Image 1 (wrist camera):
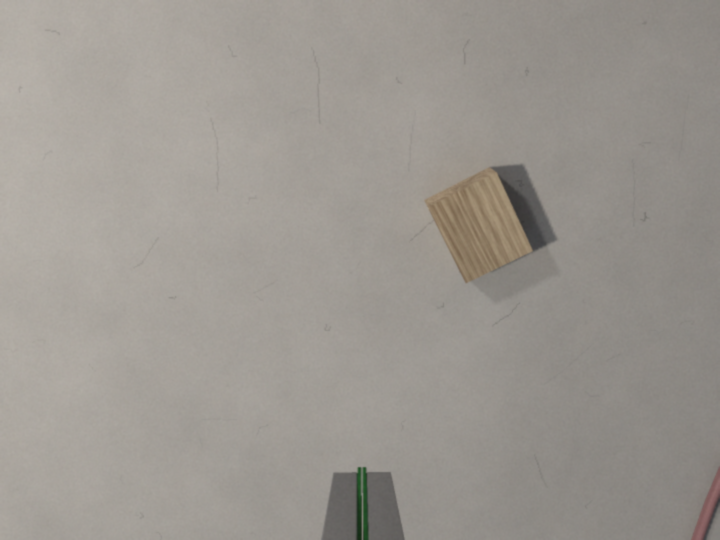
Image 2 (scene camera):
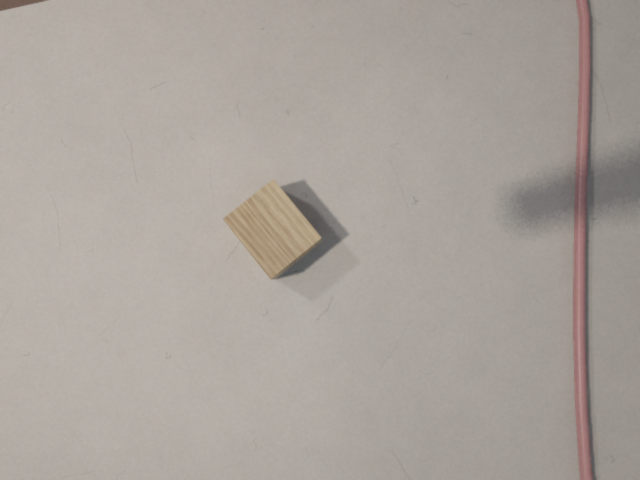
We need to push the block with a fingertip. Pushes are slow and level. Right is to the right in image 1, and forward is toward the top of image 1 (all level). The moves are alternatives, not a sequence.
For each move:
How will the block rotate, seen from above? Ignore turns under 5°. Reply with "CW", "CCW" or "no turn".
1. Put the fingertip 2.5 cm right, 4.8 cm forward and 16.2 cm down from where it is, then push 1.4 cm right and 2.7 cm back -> CCW
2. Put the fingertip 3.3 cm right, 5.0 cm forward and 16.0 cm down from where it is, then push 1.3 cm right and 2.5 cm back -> no turn
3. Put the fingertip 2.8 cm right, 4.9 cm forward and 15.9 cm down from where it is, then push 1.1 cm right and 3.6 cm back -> CCW
